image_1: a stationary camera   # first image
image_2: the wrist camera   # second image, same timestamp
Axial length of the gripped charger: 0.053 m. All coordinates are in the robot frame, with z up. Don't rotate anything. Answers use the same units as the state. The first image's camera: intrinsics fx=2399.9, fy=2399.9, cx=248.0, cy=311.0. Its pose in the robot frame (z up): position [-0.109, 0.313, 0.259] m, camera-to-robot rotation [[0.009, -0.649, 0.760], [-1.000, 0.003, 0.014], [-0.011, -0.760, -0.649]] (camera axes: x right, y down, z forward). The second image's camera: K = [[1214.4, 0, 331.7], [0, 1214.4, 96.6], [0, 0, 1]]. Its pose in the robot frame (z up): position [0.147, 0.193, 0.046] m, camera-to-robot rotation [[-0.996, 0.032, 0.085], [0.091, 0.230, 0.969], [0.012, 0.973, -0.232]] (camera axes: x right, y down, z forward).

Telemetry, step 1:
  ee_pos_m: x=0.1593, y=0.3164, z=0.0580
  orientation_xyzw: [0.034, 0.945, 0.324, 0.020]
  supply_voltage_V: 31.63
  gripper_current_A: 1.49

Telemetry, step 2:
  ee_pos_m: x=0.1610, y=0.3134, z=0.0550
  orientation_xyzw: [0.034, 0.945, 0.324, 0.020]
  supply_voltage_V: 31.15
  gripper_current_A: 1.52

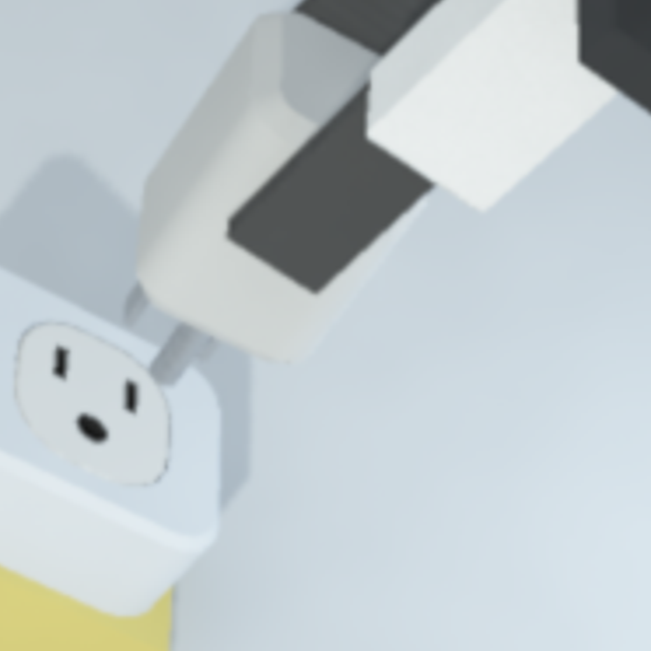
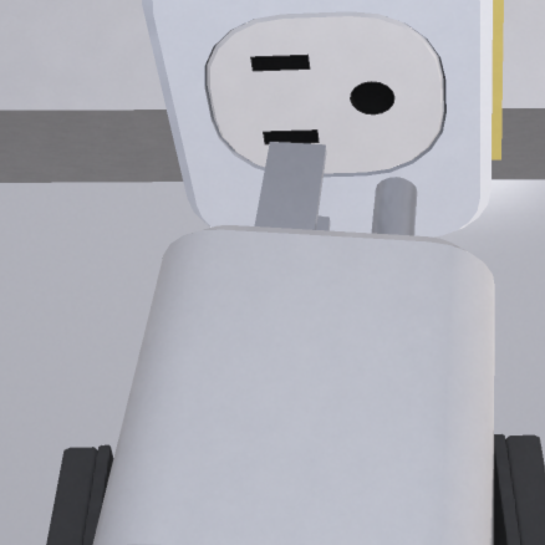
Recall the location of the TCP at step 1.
x=0.1593, y=0.3164, z=0.0580

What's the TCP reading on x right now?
0.1610 m
